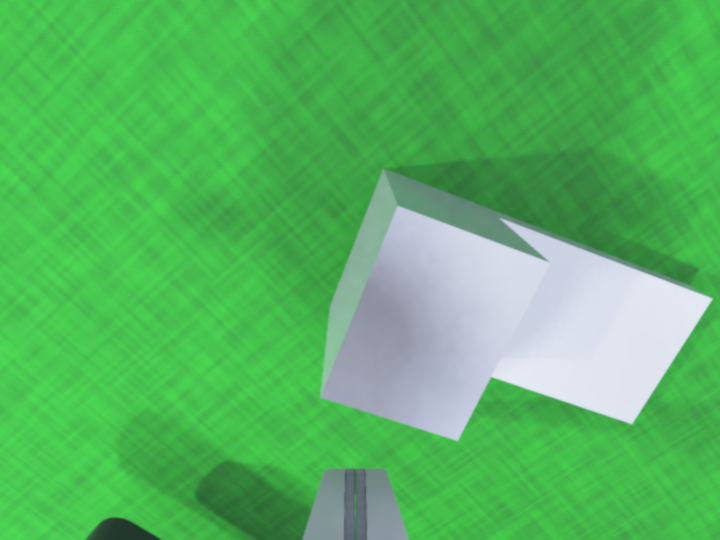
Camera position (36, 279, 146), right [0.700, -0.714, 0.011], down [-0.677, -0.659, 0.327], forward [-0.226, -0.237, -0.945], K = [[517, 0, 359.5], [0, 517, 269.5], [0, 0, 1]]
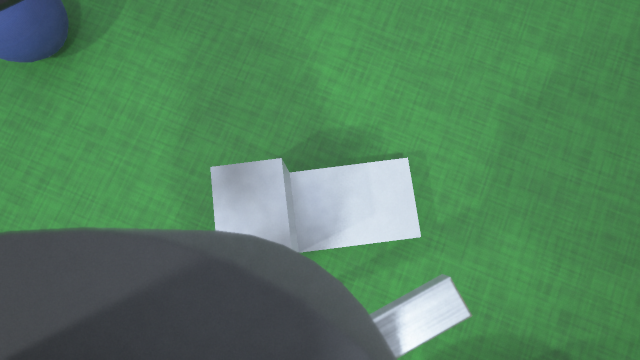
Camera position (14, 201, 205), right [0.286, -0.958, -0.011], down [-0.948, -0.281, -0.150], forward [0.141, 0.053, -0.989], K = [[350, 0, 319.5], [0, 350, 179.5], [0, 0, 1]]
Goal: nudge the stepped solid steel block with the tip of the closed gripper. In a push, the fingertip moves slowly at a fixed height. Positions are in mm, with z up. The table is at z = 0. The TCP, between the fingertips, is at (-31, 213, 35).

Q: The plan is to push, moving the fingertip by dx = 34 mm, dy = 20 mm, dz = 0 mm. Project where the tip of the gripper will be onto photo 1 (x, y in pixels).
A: (394, 343)

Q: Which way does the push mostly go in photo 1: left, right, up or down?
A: up

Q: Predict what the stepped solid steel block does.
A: It slides, and turns clockwise by about 15° (seen from above).
